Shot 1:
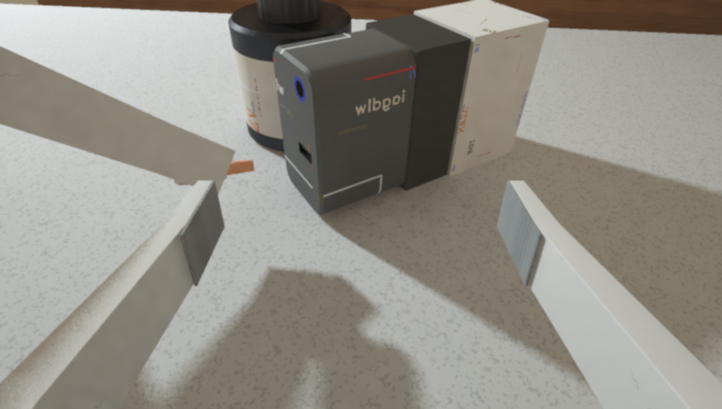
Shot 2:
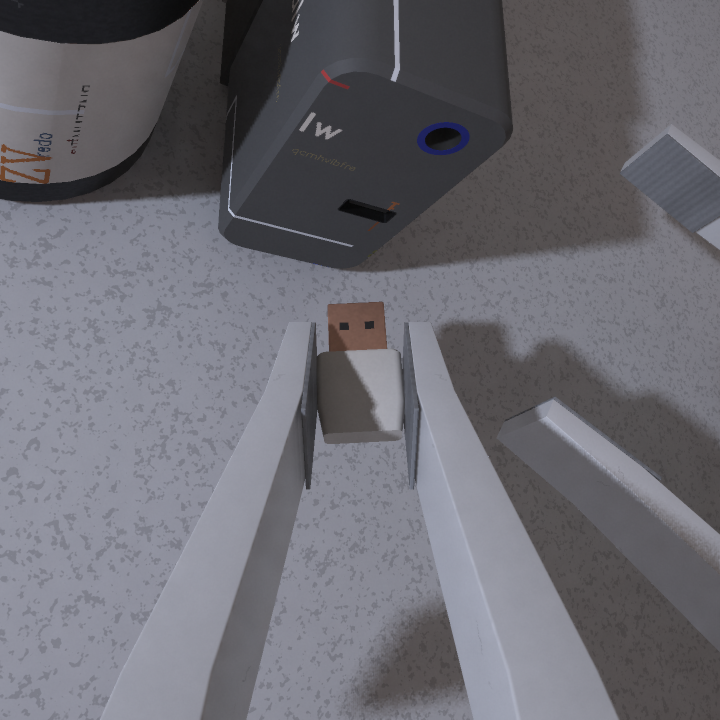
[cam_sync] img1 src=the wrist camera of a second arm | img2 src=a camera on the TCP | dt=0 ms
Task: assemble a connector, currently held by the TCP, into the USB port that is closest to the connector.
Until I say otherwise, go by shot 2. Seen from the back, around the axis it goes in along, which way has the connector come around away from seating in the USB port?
Counterclockwise
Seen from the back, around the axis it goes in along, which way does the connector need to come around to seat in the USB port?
Clockwise
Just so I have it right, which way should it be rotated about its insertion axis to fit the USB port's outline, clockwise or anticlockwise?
Clockwise
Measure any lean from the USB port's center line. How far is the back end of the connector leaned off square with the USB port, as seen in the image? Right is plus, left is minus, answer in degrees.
3°
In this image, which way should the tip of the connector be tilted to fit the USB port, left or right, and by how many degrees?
Right, 3 degrees
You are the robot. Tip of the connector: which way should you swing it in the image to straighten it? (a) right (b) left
a
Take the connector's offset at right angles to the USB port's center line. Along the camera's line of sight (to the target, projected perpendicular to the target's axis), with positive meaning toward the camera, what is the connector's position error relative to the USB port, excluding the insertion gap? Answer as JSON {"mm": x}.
{"mm": 2}
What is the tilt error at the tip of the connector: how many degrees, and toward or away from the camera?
8° away from the camera
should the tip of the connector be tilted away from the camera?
no
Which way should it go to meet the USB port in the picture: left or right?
Right
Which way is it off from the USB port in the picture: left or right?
Left
